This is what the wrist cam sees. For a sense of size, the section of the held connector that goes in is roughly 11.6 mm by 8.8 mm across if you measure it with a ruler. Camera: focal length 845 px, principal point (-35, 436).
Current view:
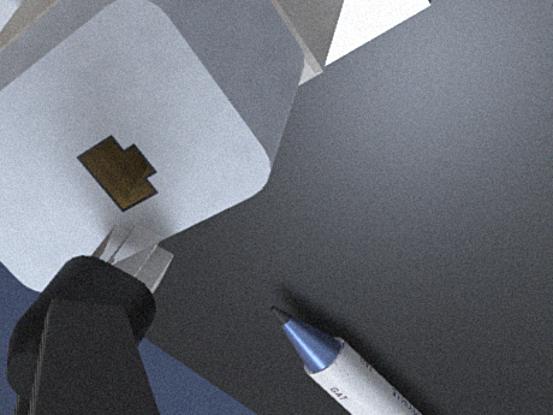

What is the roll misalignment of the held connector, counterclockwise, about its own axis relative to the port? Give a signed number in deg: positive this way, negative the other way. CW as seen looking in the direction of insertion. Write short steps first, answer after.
Across its tip, its midline runs from (110, 237) to (167, 267)
Matched to the port, that would run from (120, 226) to (156, 278)
So it's rolled about 33° counterclockwise
Final answer: 33

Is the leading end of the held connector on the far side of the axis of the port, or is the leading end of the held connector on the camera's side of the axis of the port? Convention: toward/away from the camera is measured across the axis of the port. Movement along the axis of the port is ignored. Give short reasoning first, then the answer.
Tip at (138, 252), port at (117, 174)
Gap along the axis ≈ 2.1 mm
Pushed straight in, it lands at (141, 245)
Its miss has a component of 55.1 px away from the camera
Scale that way ≈ 4.62 px/mm
Offset = 55.1 / 4.62 = 11.9 mm
Final answer: far side

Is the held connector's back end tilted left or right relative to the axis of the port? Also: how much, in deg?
8° left

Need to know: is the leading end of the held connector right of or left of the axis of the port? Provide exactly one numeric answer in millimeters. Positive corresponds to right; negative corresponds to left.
8.9

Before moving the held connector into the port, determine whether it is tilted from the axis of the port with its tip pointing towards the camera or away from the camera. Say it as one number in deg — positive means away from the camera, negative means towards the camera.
5
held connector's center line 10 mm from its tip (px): (117, 282)
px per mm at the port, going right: 5.9
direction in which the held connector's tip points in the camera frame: [0.49, -0.64, 0.59]
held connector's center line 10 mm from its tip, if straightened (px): (122, 289)
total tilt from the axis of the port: 10°
